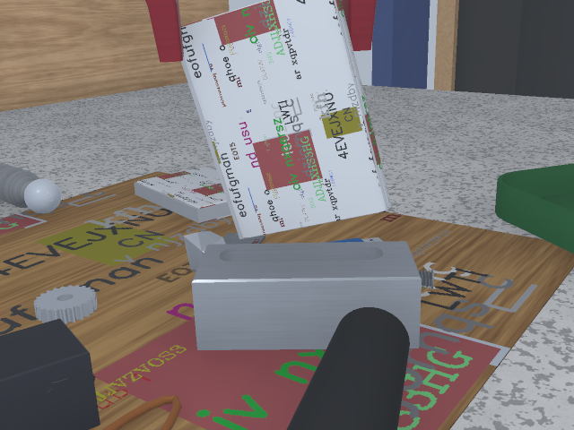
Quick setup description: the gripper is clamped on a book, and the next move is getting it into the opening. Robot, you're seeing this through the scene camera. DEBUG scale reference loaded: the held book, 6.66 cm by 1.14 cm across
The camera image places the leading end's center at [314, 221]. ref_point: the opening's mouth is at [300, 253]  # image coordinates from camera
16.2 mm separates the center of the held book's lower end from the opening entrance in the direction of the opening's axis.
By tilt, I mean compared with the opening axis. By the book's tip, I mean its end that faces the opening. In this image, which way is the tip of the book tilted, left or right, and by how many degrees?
Right, 14 degrees
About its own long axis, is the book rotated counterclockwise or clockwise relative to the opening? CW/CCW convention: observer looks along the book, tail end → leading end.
Clockwise
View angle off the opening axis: 68°
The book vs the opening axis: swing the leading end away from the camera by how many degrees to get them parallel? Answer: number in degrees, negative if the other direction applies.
+1
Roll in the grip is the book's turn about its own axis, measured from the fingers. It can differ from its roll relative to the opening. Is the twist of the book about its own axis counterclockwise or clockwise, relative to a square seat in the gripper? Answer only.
Clockwise
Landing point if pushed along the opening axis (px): [315, 256]
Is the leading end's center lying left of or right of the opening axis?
Right
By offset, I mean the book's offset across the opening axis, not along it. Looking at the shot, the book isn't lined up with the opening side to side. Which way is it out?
Right
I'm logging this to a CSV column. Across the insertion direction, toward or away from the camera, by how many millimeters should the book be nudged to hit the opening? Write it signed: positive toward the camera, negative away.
-4
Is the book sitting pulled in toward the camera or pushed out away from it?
Pulled in toward the camera, 4 mm.
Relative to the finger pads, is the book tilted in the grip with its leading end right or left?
Right
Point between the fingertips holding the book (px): [265, 51]
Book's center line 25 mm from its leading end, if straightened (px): [313, 163]
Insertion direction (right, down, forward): [0.03, 0.94, 0.33]
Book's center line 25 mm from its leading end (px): [298, 165]
